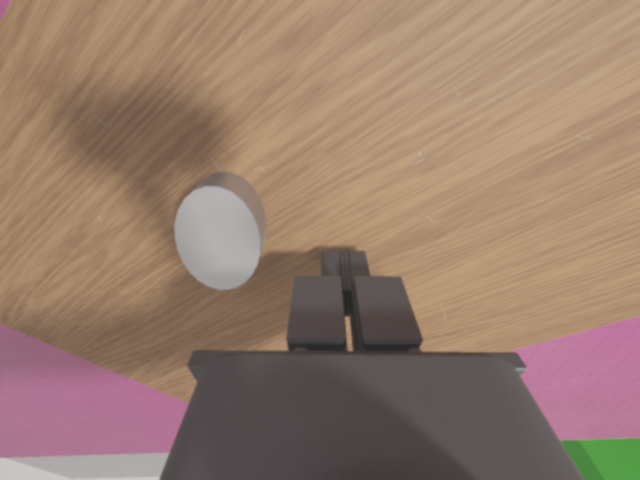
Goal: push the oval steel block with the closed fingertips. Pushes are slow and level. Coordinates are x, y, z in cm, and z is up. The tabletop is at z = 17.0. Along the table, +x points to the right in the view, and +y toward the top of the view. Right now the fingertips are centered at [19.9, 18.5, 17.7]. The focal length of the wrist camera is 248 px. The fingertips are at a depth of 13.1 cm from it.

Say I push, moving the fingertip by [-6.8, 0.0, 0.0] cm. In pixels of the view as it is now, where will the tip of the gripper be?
[214, 263]

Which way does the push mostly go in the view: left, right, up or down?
left

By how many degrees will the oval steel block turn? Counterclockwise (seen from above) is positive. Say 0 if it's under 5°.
-53

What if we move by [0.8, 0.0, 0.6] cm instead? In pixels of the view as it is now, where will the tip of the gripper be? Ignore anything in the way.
[358, 272]
